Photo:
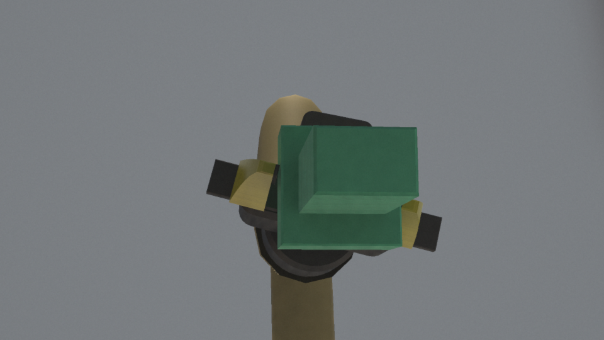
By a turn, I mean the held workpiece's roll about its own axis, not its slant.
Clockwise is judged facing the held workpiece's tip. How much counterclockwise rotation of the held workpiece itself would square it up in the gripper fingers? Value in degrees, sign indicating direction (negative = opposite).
-14

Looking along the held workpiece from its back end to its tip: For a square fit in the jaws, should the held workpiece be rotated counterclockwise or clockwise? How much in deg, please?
counterclockwise, 14°

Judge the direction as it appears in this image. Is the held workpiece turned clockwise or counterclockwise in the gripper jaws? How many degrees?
counterclockwise, 14°
